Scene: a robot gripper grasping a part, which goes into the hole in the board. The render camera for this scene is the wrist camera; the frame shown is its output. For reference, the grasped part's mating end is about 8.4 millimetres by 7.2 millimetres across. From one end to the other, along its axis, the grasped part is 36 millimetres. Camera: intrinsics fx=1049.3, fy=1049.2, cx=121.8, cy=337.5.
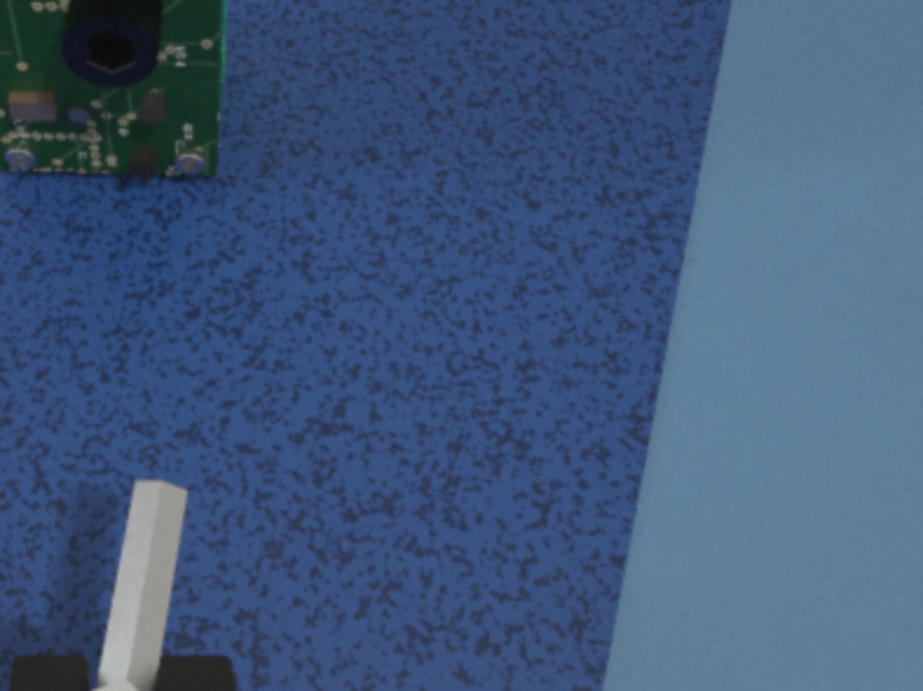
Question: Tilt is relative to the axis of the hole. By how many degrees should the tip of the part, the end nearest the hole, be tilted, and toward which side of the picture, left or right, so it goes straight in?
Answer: 5° to the left
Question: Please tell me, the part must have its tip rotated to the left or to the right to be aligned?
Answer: To the left.
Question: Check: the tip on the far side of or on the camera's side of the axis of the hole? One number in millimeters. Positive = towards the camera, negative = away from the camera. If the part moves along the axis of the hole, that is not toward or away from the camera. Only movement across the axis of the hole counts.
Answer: -6.1
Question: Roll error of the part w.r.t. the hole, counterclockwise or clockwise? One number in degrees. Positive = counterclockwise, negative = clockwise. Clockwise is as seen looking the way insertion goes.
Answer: -4
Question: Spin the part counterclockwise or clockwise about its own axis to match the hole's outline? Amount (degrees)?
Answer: Counterclockwise, 4 degrees
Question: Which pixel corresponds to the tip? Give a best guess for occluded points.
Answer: (161, 487)
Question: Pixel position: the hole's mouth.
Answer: (109, 53)
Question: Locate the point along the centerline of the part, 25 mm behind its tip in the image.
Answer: (129, 670)
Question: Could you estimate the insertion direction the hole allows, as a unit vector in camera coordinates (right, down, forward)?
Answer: [0.09, -0.87, 0.49]
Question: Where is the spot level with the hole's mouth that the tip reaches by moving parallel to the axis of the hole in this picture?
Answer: (193, 87)
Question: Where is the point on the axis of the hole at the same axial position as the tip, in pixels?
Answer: (55, 459)
